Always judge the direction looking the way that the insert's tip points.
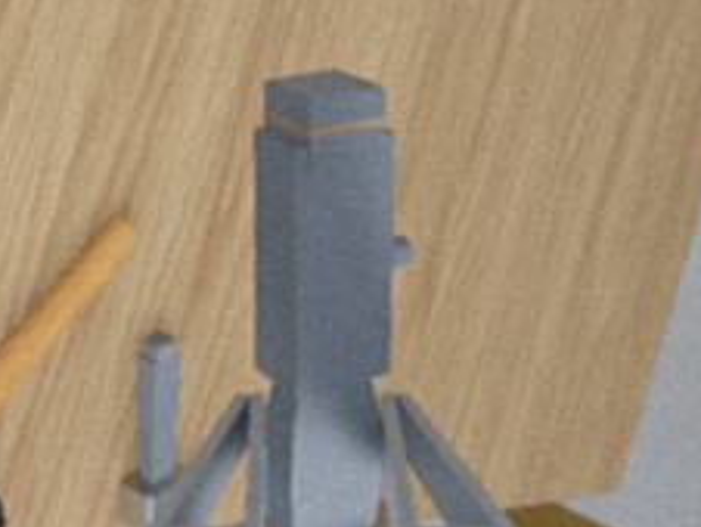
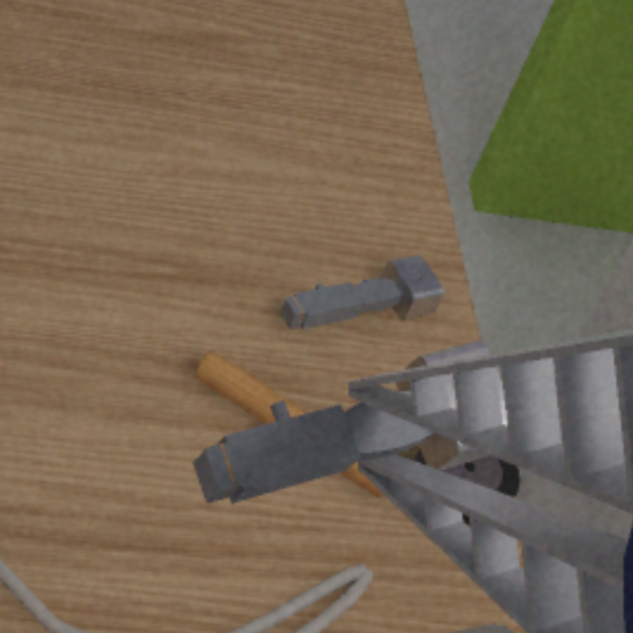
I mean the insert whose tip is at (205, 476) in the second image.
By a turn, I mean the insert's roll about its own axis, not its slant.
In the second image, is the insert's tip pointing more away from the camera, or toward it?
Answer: Toward

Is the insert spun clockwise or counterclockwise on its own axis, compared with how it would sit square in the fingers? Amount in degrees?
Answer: 30.9° clockwise
